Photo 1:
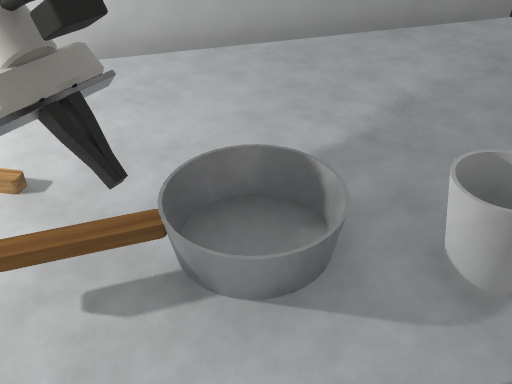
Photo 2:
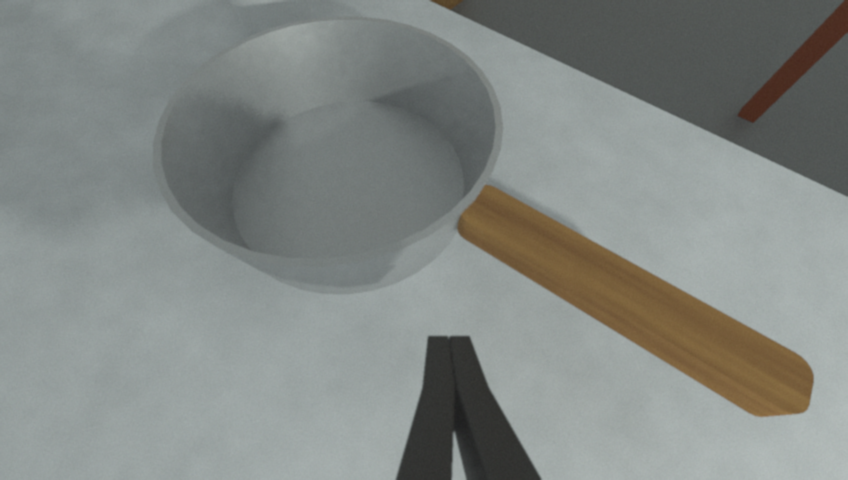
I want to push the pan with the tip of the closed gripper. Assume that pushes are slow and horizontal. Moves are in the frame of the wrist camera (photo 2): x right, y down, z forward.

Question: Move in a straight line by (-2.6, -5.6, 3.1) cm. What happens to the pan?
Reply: It slides along with almost no turn.

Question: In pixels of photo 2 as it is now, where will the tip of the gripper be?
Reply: (381, 200)

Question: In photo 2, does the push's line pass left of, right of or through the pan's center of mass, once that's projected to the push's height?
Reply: Through it

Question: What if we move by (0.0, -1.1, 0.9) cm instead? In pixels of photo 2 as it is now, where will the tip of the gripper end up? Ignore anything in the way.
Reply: (446, 318)

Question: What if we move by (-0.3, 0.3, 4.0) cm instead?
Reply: (436, 335)

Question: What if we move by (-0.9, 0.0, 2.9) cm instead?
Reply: (422, 334)

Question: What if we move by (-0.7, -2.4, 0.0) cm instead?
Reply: (427, 285)

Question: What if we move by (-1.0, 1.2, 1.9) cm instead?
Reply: (420, 373)
